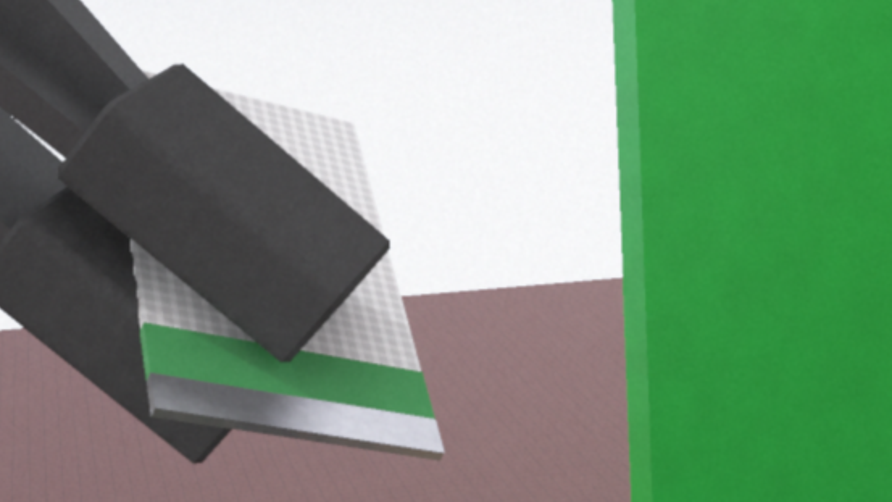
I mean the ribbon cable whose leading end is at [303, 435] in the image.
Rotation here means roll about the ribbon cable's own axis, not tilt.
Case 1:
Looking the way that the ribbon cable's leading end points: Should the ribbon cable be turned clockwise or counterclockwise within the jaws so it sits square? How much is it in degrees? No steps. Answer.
Counterclockwise, 16 deg
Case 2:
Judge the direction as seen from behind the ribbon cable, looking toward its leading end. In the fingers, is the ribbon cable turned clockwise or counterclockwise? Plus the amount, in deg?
Clockwise, 16 deg
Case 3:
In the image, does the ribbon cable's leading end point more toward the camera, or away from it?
Toward
